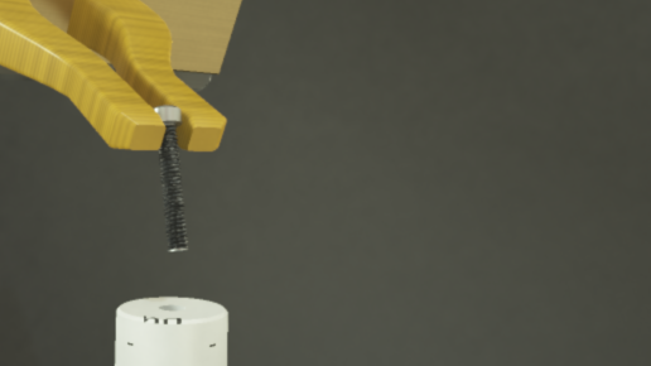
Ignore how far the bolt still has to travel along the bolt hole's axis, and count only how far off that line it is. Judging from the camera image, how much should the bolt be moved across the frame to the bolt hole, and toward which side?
0.7 mm toward the left
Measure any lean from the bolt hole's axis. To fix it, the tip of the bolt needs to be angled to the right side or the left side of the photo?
It needs to be angled to the left side.
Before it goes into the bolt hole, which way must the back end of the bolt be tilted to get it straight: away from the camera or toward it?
The back end must be tilted 13° toward the camera.
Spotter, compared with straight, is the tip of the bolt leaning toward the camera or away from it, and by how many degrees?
Toward the camera, 13°
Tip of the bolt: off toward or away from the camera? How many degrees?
Toward, 13°
